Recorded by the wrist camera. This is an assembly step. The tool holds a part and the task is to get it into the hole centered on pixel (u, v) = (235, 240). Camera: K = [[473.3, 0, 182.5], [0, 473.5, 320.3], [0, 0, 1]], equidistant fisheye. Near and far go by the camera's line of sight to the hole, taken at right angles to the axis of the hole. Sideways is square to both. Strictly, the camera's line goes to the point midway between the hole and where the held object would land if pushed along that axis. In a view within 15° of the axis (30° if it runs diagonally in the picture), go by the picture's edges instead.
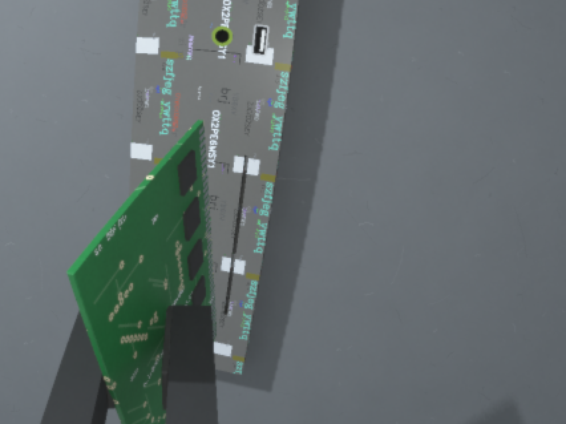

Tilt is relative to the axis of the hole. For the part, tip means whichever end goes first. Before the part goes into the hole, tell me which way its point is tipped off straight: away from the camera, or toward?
Toward
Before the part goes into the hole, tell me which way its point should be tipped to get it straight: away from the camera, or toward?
Away
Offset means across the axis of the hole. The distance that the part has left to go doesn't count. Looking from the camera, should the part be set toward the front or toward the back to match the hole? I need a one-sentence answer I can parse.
It should be set toward the back.
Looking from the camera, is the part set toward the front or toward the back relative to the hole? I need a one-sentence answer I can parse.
It is set toward the front.
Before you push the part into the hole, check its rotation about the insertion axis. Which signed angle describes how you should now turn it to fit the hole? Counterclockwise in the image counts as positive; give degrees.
-4°
